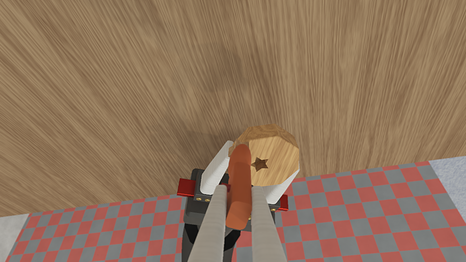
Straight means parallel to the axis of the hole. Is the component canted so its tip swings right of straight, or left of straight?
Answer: Right
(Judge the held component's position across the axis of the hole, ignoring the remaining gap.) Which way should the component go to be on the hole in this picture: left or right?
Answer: right
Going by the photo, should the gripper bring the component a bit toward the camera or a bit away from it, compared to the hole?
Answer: A bit away from the camera, 19.3 mm.
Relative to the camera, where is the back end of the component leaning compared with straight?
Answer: Toward the camera
